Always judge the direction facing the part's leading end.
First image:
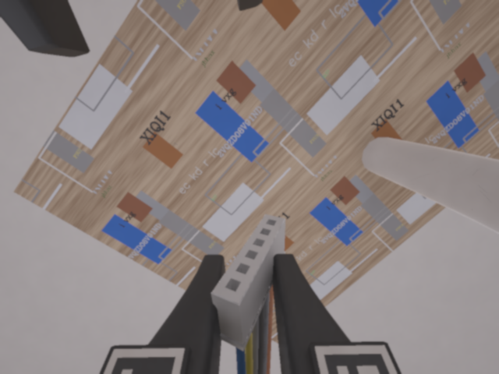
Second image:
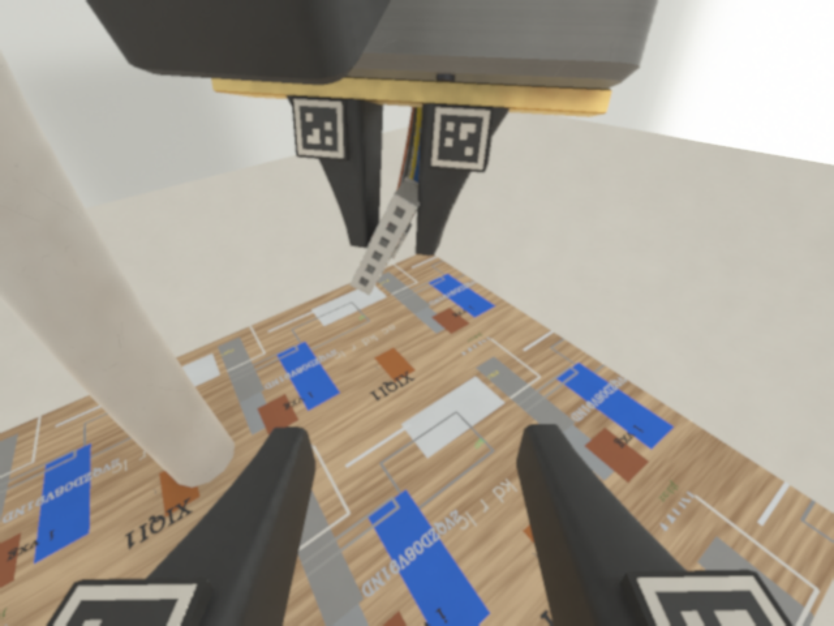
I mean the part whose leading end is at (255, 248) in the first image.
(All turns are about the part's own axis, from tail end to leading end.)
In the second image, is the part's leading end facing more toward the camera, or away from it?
Toward
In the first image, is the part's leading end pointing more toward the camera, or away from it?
Toward
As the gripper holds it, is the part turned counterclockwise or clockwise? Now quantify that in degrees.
Clockwise, 26°
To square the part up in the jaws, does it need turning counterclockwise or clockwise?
Counterclockwise
